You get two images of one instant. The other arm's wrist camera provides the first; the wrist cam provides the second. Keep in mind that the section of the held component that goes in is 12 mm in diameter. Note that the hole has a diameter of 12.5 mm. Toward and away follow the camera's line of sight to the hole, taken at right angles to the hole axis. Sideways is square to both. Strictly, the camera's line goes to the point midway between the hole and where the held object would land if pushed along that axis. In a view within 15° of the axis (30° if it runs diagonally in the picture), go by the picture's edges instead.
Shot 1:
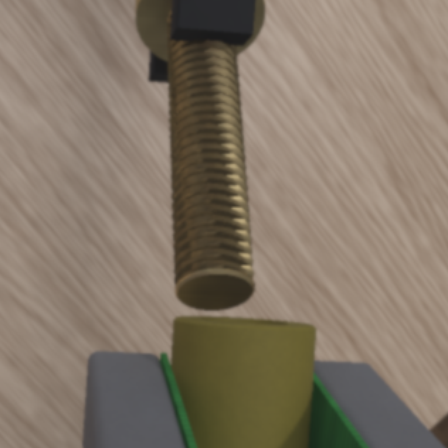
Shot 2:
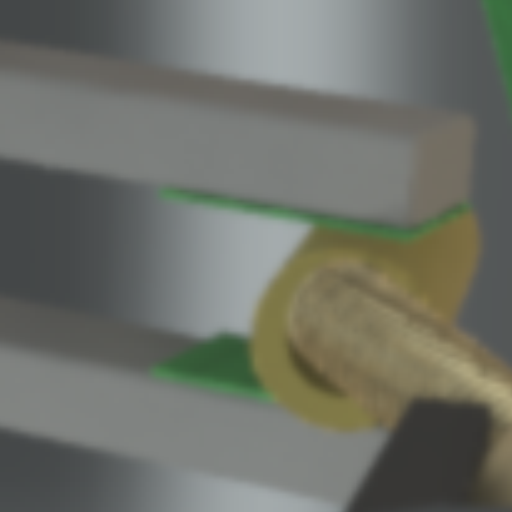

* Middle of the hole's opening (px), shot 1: (244, 321)
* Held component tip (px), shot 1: (214, 293)
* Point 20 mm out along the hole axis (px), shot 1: (253, 182)
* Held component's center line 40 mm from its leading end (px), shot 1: (203, 85)
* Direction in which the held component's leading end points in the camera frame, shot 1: [0.00, 0.89, -0.46]
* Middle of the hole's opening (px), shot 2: (343, 342)
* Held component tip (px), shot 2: (339, 311)
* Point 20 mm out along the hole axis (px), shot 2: (308, 402)
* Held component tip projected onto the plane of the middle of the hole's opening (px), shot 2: (345, 301)
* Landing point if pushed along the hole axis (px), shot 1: (213, 319)
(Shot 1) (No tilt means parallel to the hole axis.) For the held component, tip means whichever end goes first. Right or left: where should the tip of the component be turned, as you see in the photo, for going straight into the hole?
left
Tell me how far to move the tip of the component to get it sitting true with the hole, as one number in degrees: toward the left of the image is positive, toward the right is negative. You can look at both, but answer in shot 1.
6°
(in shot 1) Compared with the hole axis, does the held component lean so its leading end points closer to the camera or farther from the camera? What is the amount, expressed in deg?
Closer, 31°
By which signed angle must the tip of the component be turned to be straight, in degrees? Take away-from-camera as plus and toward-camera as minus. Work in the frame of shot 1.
+31°
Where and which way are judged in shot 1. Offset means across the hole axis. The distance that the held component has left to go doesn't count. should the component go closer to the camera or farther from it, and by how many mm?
farther from the camera, 1.1 mm
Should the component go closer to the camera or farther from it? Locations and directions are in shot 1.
Farther
